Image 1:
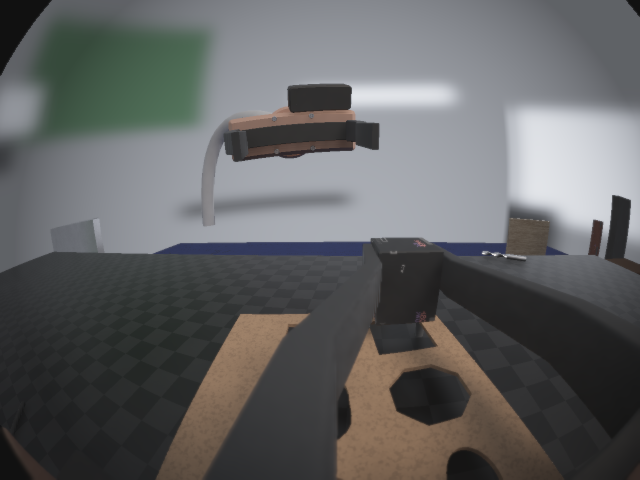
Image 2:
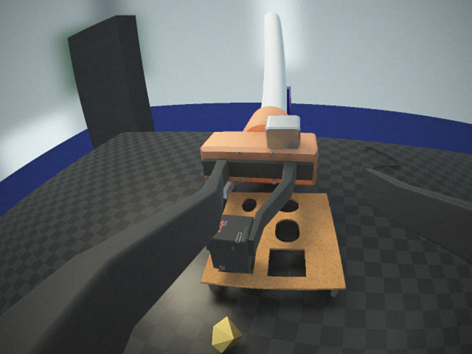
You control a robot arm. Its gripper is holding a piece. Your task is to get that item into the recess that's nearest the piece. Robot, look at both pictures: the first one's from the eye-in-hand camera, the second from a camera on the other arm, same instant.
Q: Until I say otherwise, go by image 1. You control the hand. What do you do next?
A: Turn the piece 4° counterclockwise, as seen from its rear end. Shift the piece 0.18 cm right and 0.60 cm toward the camera. Then guide it straight in.
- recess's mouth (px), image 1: (400, 333)
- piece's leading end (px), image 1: (399, 309)
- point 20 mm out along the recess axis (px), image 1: (404, 294)
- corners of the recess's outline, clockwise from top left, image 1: (367, 321), (417, 316), (438, 346), (378, 355)
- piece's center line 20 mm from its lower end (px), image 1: (402, 269)
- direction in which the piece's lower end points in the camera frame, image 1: [0.02, 0.97, 0.25]
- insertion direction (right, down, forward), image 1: [0.02, 0.97, 0.25]
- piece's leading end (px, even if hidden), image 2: (235, 258)
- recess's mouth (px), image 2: (238, 259)
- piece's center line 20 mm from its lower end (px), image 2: (232, 239)
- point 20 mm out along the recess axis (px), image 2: (235, 242)
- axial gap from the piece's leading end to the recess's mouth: 0.93 cm
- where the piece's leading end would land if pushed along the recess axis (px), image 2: (236, 265)
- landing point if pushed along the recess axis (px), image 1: (397, 326)
